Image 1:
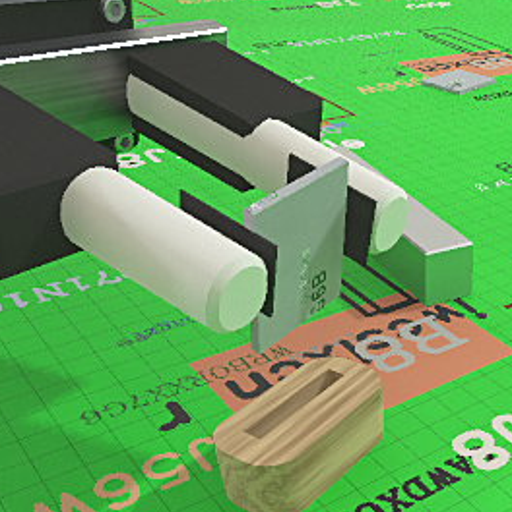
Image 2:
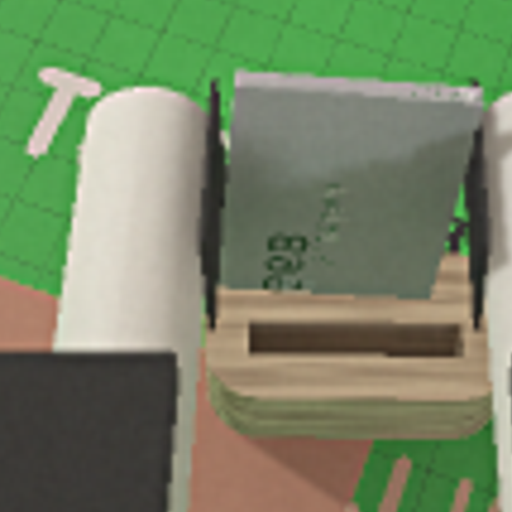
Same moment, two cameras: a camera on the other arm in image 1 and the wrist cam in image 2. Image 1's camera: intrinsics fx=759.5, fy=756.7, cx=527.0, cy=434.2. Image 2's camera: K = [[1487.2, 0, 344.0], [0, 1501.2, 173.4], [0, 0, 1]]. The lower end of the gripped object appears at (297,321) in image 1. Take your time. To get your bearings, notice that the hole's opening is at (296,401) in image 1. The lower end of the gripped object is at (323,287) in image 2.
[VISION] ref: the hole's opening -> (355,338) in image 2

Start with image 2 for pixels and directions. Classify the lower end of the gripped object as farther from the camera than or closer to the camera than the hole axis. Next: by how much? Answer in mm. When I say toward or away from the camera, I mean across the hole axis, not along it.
1.5 mm closer
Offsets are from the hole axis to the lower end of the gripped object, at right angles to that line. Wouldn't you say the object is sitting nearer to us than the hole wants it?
Yes
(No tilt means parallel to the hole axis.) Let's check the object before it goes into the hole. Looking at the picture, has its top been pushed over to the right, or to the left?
Right
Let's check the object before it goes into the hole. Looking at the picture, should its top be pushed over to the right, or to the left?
Left
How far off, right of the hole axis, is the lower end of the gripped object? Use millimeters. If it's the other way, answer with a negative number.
-4.4
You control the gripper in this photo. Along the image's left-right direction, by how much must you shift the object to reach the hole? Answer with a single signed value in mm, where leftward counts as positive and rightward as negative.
-4.4 mm
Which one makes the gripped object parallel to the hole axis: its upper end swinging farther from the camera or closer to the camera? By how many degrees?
13 degrees closer
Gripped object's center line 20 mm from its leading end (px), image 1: (298,240)
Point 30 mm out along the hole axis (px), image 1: (277,274)
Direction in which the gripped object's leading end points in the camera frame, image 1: [-0.23, 0.62, 0.75]
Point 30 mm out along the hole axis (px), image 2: (370,228)
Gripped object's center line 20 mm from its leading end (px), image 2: (345,168)
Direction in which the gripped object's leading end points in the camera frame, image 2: [-0.12, 0.65, 0.75]
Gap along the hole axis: 17.2 mm
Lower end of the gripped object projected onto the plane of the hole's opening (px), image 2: (318,345)
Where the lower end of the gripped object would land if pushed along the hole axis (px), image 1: (307,389)
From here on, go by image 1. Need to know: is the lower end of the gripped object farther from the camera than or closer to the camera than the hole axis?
Farther
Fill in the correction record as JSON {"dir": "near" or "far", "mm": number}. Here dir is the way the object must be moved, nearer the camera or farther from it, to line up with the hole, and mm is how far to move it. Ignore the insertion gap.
{"dir": "near", "mm": 3.9}
